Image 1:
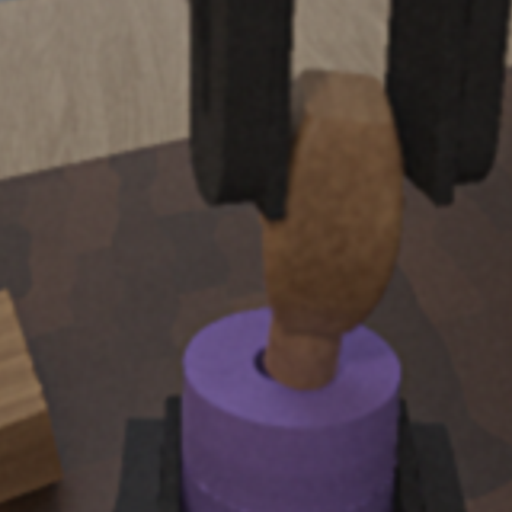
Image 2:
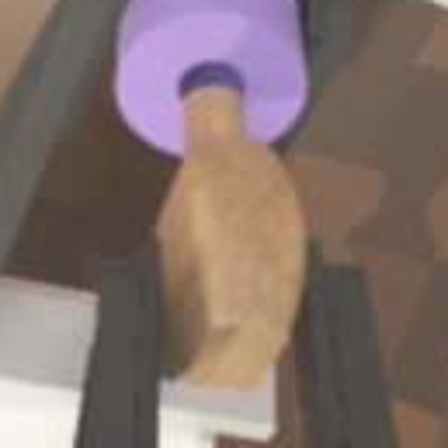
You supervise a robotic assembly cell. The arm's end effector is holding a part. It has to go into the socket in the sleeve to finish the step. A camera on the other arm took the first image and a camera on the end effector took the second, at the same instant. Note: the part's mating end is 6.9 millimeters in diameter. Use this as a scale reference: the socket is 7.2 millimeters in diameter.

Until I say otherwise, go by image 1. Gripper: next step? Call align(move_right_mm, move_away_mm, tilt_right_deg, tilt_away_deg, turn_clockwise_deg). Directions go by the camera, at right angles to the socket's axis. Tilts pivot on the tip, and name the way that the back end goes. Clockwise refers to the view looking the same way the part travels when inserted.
align(-0.8, 1.8, -6, 6, 0)

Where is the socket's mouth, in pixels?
[292, 362]

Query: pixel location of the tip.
[300, 367]

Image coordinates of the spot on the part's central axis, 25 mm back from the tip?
[339, 125]

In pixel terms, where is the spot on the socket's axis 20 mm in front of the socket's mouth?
[301, 162]

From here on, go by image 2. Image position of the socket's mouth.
[211, 87]

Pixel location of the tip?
[212, 106]

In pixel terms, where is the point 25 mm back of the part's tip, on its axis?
[232, 327]

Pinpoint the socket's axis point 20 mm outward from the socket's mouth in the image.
[217, 237]

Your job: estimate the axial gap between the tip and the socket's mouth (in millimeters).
1 mm

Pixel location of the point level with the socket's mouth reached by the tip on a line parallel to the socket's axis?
[212, 101]

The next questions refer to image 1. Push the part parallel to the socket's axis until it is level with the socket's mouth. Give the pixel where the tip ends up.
[299, 373]
